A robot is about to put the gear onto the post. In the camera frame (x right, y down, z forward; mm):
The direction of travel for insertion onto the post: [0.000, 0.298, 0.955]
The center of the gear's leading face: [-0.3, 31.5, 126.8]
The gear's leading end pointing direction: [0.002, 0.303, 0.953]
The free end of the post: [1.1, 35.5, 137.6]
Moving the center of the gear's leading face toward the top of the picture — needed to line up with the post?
no
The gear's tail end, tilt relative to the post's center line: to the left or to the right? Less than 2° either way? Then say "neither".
neither
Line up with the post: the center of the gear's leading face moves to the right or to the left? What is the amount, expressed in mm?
right, 1 mm
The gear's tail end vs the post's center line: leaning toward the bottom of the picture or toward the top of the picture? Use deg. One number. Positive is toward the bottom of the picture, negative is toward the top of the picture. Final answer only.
-0.3
